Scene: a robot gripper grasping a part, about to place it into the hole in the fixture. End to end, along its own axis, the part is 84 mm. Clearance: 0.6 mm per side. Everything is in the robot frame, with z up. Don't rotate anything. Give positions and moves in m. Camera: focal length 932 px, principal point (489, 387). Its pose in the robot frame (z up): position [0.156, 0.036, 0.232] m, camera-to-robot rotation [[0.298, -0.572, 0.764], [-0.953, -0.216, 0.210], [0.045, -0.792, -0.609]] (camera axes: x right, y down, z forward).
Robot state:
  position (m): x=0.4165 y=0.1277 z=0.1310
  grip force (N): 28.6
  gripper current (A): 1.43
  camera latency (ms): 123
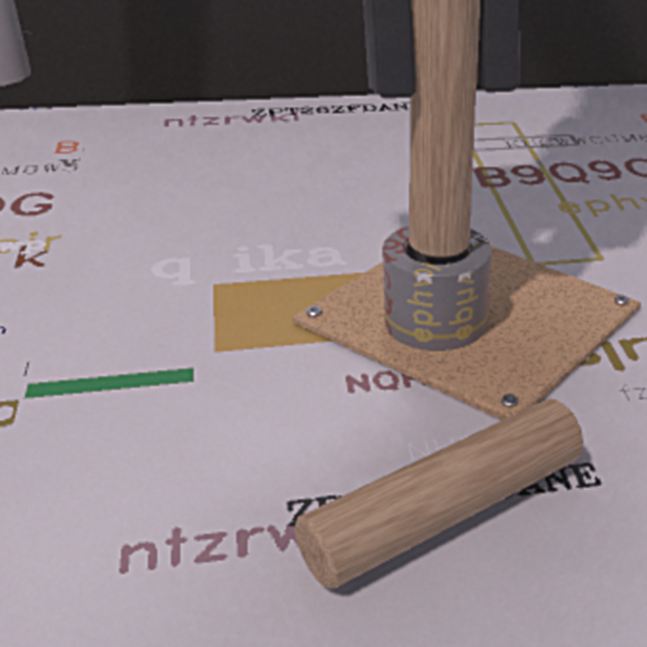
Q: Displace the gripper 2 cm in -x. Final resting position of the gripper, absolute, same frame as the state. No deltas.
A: x=0.3965 y=0.1277 z=0.1310
